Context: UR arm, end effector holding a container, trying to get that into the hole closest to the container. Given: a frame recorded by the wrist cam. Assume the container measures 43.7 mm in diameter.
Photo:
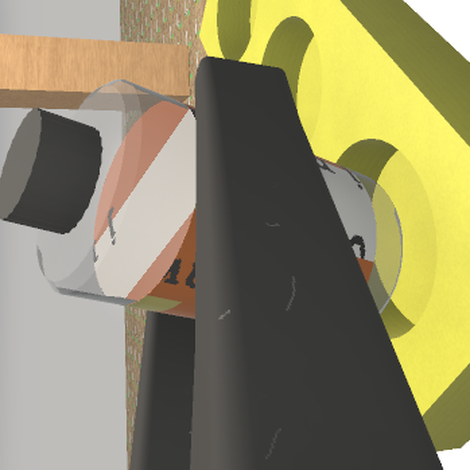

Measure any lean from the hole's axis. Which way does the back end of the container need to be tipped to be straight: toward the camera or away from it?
The back end needs to be tipped away from the camera.

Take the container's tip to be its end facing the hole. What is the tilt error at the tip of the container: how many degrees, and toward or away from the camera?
17° away from the camera

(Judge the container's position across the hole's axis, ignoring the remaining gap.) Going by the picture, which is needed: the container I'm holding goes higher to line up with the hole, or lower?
higher

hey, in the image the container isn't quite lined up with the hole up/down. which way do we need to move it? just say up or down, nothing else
up

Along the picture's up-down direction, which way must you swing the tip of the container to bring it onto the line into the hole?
Upward

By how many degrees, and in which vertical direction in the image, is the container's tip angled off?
13° down

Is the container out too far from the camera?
Yes

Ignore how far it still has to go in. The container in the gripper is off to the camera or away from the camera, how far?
Away from the camera, 2.3 mm.
